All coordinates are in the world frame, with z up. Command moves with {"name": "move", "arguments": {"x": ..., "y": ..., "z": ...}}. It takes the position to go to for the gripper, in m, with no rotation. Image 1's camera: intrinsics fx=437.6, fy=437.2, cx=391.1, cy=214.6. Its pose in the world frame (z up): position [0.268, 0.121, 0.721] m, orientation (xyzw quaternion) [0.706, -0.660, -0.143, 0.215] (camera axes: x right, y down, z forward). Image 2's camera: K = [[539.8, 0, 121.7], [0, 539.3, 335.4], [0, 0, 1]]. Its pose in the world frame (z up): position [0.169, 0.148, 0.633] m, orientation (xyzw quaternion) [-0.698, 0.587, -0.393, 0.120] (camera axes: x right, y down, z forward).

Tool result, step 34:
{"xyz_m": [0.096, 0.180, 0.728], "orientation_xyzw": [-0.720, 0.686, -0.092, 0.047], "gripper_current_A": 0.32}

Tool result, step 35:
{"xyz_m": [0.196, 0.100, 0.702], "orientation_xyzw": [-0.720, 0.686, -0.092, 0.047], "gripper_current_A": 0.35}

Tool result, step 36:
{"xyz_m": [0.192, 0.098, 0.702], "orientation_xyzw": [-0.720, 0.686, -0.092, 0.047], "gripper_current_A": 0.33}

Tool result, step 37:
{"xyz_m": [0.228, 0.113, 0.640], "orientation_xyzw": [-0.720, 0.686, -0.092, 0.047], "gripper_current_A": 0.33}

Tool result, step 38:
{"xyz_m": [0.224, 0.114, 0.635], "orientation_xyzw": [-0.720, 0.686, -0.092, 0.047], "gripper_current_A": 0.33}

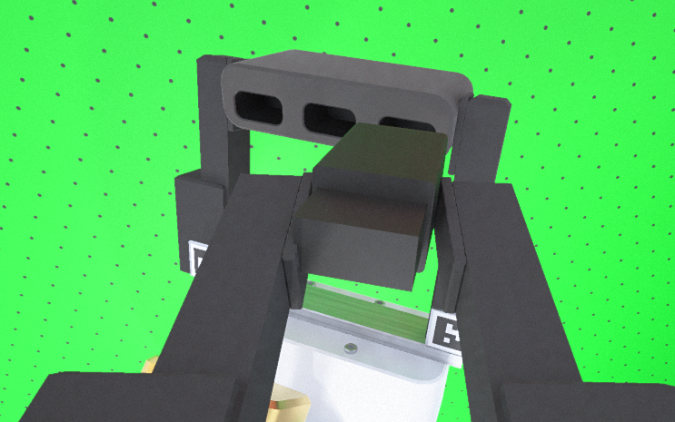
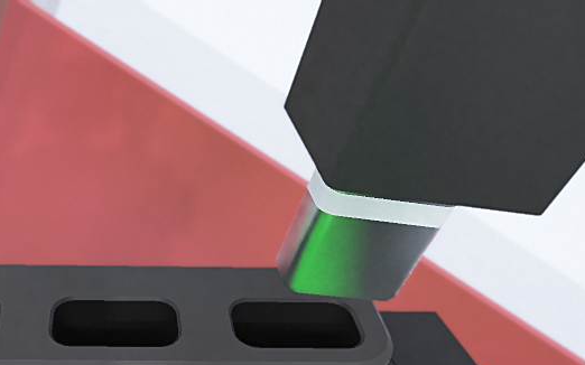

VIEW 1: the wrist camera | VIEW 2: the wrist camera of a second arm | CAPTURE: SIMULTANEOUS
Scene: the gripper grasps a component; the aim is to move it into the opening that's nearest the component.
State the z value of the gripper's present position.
0.635
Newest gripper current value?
0.33 A
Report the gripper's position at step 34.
[0.096, 0.180, 0.728]
